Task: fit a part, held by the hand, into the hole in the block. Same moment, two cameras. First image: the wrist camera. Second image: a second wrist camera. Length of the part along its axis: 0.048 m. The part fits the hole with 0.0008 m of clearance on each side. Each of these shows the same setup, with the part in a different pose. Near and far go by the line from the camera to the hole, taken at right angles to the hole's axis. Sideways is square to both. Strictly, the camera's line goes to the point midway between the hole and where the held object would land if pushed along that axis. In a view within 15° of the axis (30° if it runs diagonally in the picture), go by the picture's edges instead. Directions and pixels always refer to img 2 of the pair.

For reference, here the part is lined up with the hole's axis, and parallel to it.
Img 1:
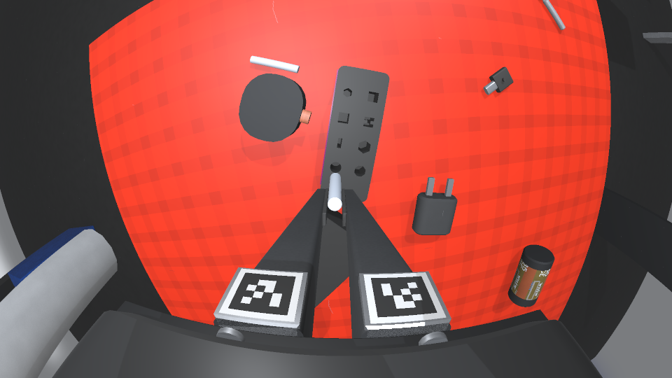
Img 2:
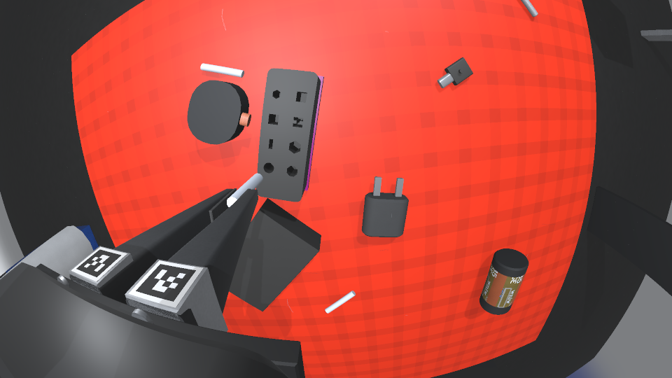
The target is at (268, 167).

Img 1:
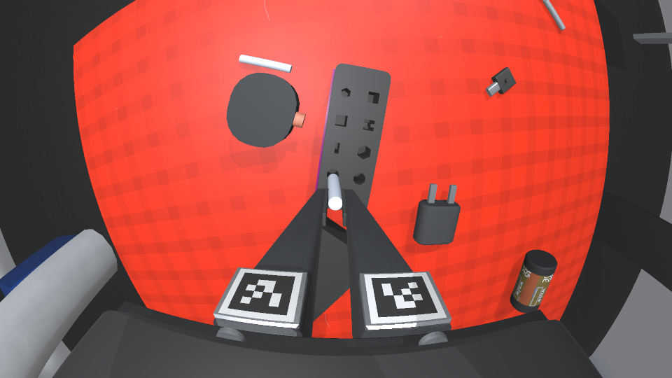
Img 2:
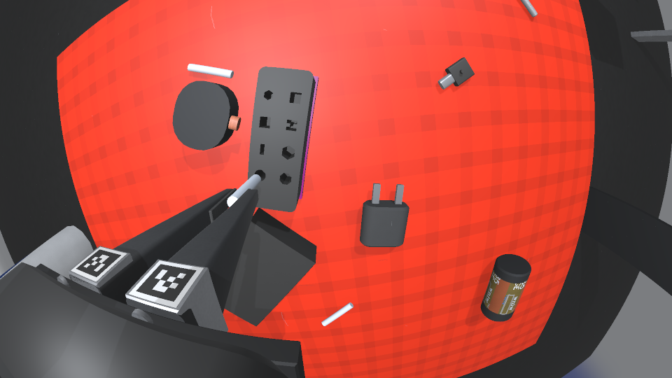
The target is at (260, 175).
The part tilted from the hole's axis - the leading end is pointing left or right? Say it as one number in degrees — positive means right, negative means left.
0.0
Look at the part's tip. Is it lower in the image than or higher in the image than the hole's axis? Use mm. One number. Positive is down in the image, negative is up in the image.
-0.1
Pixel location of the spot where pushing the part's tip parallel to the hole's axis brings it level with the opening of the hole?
(260, 175)
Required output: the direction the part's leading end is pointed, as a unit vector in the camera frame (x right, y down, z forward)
[-0.04, -0.30, 0.95]

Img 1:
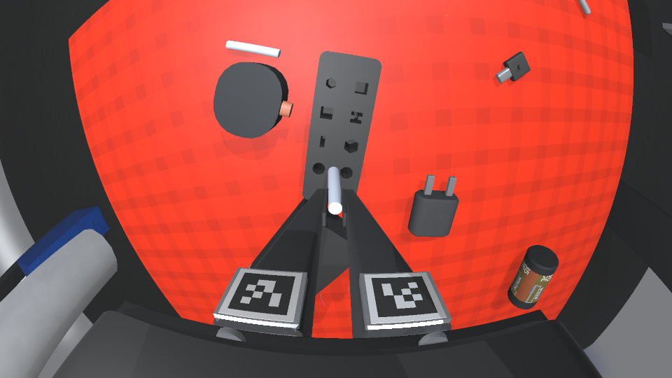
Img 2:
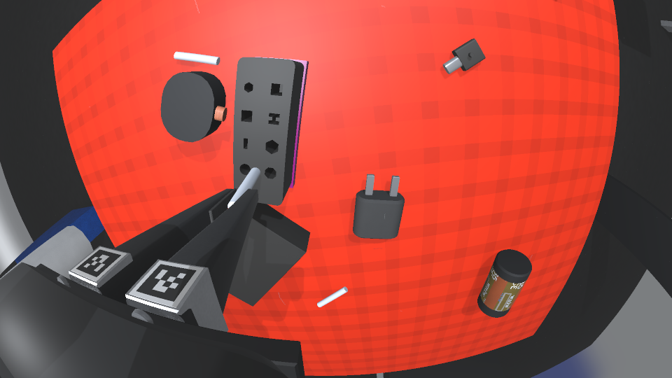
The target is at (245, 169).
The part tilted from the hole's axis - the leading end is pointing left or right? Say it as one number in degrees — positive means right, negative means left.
-3.7
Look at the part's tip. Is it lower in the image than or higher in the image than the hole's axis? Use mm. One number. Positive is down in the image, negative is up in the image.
-0.5
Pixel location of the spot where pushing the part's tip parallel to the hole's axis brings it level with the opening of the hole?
(258, 168)
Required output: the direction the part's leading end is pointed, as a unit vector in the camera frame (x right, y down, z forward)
[-0.03, -0.46, 0.89]

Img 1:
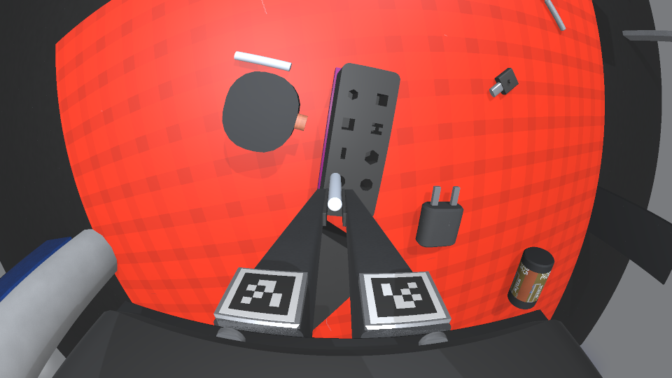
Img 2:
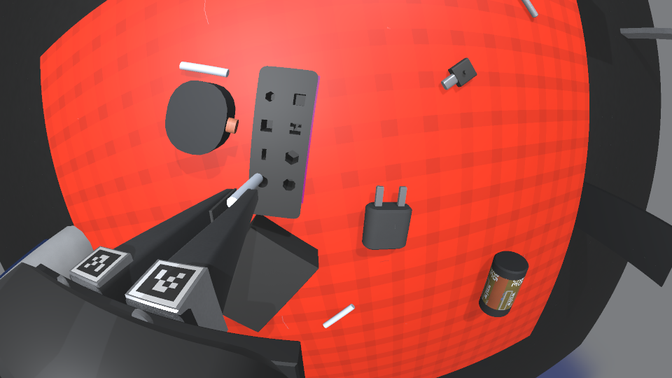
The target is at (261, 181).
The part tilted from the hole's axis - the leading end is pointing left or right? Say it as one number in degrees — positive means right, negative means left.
5.4
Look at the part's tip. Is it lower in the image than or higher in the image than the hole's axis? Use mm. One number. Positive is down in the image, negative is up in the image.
-2.8
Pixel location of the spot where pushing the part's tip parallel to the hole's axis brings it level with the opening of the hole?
(258, 178)
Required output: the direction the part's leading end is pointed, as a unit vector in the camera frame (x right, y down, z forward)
[0.00, -0.32, 0.95]

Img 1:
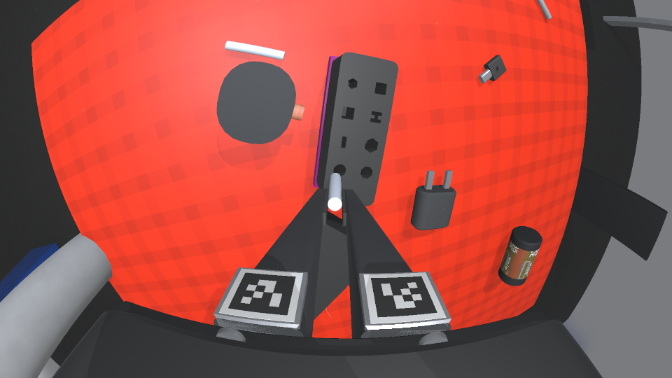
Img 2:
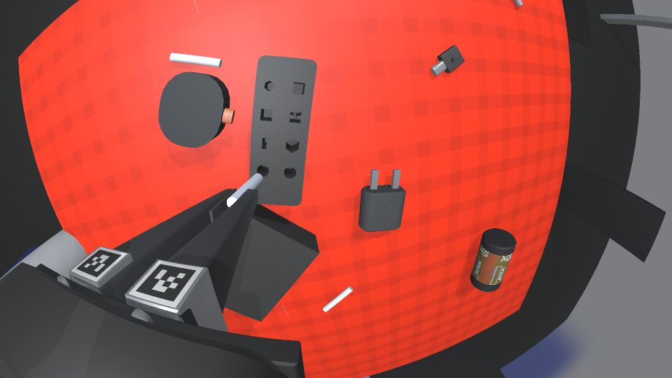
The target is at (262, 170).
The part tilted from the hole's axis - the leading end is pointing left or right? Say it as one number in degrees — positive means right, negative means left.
11.2
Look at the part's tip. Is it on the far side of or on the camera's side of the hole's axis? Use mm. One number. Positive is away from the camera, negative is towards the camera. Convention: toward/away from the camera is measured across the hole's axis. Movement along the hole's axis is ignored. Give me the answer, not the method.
5.2
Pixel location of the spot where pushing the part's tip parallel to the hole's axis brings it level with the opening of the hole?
(258, 176)
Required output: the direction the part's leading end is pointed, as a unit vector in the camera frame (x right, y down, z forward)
[0.00, -0.32, 0.95]

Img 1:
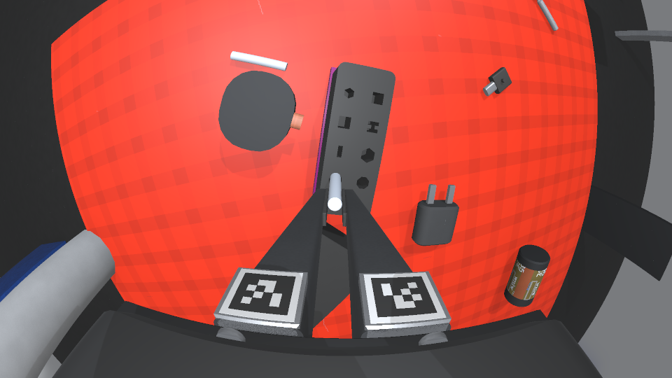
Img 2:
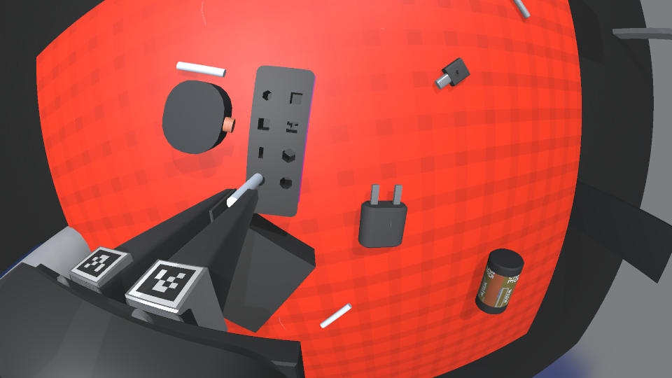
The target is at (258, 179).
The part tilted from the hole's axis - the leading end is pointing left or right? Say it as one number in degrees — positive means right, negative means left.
6.9
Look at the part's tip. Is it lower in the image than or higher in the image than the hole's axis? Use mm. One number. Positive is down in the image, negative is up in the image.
-1.8
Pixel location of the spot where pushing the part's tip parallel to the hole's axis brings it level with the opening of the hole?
(258, 177)
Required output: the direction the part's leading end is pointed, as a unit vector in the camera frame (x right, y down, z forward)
[0.00, -0.32, 0.95]
